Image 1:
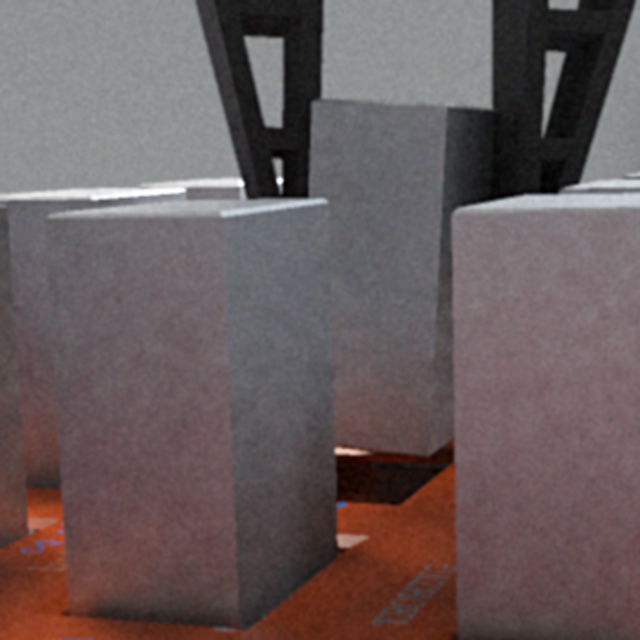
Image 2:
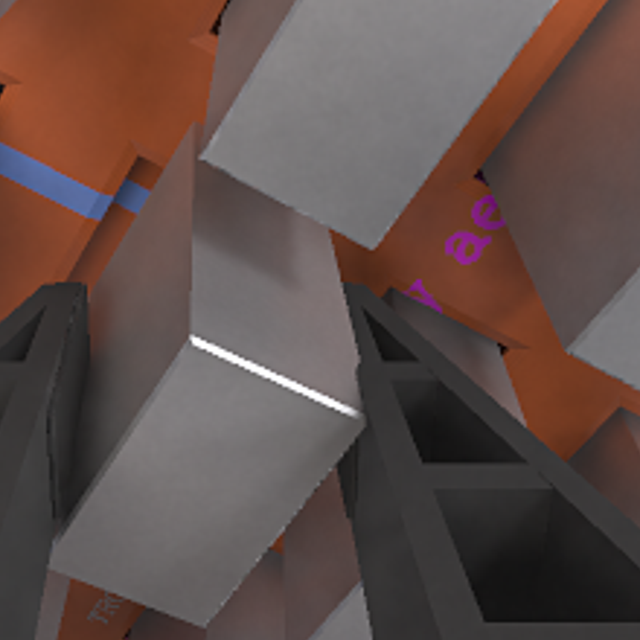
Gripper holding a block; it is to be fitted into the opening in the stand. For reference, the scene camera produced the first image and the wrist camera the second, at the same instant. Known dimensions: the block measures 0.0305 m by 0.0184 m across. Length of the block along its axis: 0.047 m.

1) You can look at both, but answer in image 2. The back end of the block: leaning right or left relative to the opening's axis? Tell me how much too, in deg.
Right, 3.8°
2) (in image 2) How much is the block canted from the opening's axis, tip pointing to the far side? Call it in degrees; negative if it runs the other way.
-0.4
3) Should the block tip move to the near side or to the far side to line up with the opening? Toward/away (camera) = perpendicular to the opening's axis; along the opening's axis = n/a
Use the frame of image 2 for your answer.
Far side
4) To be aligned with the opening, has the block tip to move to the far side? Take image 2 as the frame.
Yes
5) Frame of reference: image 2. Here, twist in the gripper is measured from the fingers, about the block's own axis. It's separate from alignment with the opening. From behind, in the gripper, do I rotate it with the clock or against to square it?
against
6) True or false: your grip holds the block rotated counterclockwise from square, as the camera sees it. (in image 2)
False
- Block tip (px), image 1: [395, 432]
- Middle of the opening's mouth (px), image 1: [358, 472]
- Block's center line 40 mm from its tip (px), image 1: [408, 152]
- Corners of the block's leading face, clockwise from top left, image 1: [303, 444], [368, 411], [478, 422], [426, 457]
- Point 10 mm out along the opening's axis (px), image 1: [356, 401]
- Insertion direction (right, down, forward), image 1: [0.03, 0.98, 0.19]
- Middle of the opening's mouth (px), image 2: [149, 281]
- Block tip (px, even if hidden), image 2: [199, 240]
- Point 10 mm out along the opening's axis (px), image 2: [140, 320]
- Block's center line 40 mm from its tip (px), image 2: [198, 447]
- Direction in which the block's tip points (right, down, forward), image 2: [0.00, -0.44, 0.90]
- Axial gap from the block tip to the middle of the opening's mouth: 3.5 mm
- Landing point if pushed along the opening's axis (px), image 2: [200, 228]
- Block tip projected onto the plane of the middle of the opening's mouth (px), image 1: [396, 456]
